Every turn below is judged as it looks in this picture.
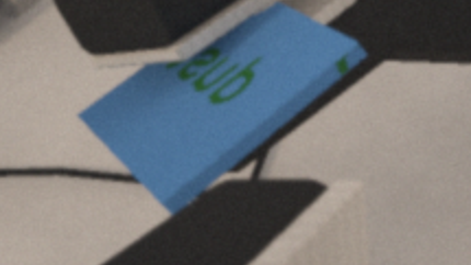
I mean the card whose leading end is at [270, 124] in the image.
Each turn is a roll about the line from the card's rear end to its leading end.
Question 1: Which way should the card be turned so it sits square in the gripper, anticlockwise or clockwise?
clockwise

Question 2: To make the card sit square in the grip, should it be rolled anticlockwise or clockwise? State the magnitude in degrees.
10.8 deg clockwise
